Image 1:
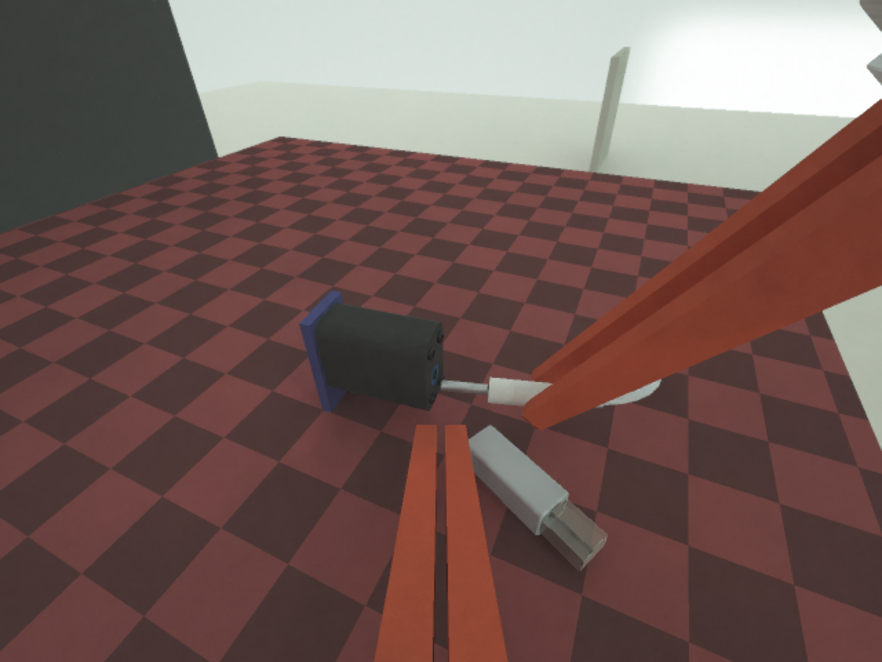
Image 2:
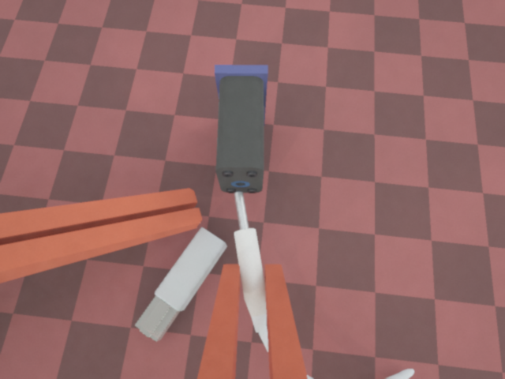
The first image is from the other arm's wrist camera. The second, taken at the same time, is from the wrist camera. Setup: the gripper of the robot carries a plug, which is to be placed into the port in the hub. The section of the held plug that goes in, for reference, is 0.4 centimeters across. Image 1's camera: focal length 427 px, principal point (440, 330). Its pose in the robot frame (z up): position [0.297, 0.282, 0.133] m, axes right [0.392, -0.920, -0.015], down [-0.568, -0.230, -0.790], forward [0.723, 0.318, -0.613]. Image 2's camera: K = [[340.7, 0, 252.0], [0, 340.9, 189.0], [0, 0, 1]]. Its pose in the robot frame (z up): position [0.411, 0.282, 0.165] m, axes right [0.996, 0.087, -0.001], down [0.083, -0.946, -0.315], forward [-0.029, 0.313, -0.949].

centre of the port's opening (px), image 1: (434, 374)

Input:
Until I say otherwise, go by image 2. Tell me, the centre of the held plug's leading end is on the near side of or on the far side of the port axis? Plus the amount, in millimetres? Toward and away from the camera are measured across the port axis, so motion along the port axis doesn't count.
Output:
3.8 mm to the far side

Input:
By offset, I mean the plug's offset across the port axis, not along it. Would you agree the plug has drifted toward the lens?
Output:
No
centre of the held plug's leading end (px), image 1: (440, 385)
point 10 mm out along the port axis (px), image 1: (460, 380)

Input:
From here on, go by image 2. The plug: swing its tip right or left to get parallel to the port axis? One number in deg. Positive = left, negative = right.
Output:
-10

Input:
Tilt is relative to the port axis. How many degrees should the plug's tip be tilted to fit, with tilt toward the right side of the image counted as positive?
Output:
10°
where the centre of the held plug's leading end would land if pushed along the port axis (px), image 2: (238, 186)
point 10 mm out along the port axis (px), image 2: (240, 206)
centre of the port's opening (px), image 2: (240, 184)
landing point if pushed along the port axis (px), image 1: (434, 383)
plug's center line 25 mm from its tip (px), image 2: (247, 247)
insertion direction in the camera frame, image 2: [0.01, -0.95, 0.31]
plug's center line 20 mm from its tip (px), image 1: (494, 390)
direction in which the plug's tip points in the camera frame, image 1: [-0.99, -0.08, 0.12]
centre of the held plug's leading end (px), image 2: (238, 192)
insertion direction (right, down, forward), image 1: [-0.95, -0.18, 0.26]

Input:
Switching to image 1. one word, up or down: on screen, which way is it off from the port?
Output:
down

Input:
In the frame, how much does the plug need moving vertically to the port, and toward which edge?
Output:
3.3 mm, toward the top edge
